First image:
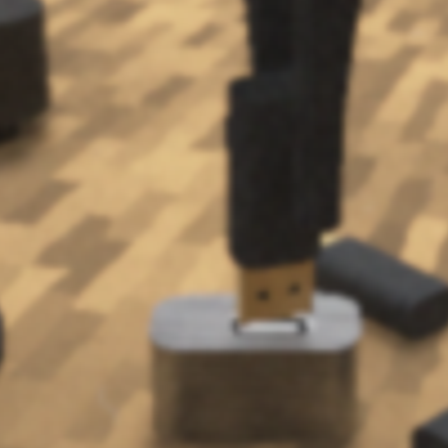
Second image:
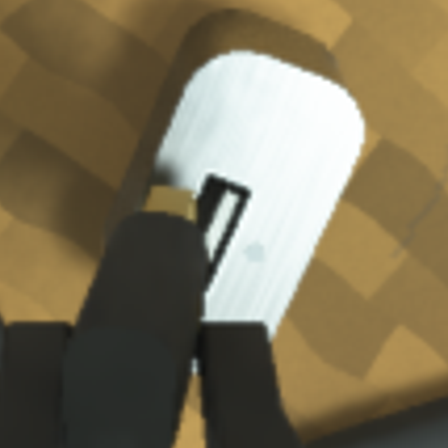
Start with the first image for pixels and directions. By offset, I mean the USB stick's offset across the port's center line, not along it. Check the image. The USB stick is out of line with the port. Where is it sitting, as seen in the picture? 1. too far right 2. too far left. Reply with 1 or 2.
1

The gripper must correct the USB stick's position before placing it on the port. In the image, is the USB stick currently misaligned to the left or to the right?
To the right

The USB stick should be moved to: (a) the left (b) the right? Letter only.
a

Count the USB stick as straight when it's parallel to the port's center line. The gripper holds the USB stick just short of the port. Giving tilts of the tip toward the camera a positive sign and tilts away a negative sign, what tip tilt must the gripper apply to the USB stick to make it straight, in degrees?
+8°

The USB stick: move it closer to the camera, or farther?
Farther

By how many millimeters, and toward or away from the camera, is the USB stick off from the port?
4.0 mm toward the camera.

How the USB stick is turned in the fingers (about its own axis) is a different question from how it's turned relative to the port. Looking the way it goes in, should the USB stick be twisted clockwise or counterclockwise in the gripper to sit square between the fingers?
It should be twisted counterclockwise in the gripper.

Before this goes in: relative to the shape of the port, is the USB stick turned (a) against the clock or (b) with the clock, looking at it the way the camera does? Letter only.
a

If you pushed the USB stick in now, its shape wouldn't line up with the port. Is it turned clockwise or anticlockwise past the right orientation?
It's turned anticlockwise past it.

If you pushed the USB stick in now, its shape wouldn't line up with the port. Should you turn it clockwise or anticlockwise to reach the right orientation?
Turn it clockwise.
